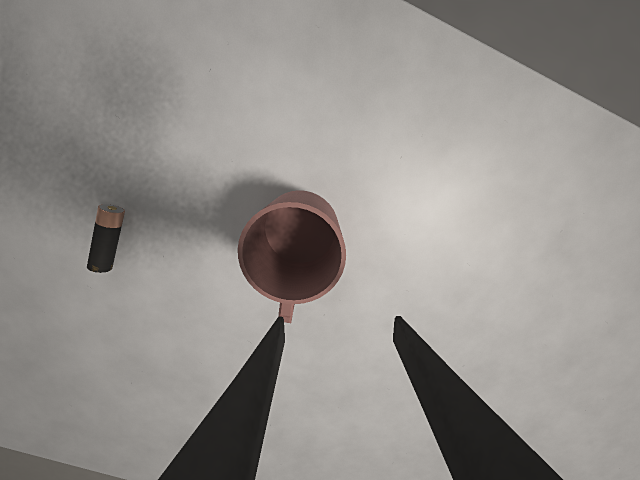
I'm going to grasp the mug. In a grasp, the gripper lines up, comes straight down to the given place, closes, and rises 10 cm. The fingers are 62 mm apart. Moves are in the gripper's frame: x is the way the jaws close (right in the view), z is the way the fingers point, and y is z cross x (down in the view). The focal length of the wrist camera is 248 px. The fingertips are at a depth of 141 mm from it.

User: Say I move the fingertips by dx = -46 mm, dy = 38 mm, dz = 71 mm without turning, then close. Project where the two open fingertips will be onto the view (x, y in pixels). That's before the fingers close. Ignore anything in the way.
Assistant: (245, 315) and (315, 314)

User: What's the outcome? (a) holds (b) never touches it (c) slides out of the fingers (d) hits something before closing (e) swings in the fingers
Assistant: a

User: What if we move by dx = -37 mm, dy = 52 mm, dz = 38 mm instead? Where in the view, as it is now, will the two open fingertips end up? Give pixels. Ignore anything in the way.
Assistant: (246, 355) and (326, 354)

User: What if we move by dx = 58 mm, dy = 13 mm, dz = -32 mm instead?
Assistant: (402, 397) and (538, 397)
